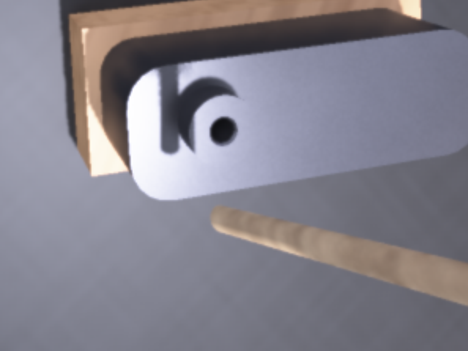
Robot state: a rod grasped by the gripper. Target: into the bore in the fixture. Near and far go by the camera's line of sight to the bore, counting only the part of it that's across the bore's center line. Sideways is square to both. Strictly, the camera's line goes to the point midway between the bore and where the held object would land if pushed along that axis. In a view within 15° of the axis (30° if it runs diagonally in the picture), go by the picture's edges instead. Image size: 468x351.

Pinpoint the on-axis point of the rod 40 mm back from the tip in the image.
(431, 274)
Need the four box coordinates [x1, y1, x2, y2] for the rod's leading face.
[209, 205, 229, 231]
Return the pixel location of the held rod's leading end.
(219, 218)
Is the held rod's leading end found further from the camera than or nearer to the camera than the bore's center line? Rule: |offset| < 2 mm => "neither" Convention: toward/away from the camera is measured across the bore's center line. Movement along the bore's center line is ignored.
further
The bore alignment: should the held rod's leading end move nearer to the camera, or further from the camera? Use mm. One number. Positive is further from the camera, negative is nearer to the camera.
-4
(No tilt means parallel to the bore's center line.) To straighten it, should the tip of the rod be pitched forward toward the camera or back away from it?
The tip should be pitched forward toward the camera.
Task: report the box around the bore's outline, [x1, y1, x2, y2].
[211, 118, 235, 144]
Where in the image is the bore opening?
(223, 131)
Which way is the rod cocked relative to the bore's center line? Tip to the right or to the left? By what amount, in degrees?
left, 22°
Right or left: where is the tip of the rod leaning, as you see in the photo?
left
